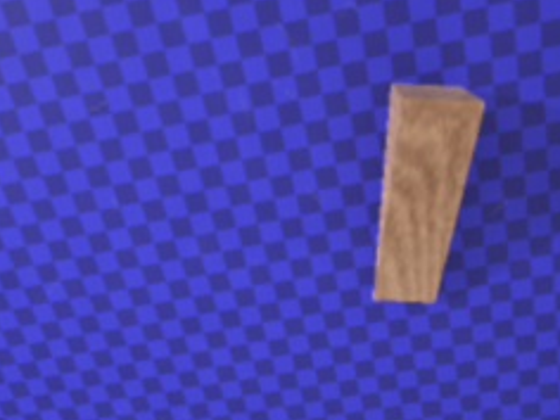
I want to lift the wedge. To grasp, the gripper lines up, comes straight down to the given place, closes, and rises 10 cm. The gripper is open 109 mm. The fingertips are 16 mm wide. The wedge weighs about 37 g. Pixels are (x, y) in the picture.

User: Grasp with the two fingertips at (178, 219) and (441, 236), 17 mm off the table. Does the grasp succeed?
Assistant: No
